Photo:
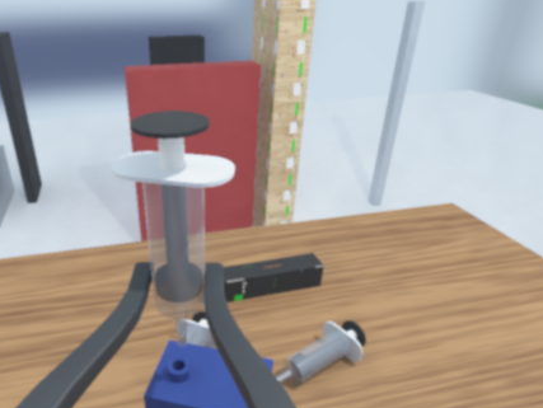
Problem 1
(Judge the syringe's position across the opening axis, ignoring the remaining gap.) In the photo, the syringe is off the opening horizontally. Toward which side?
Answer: The right side

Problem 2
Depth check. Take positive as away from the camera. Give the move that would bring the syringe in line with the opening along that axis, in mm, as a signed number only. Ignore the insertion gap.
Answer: +3

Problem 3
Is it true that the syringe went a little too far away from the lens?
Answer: No
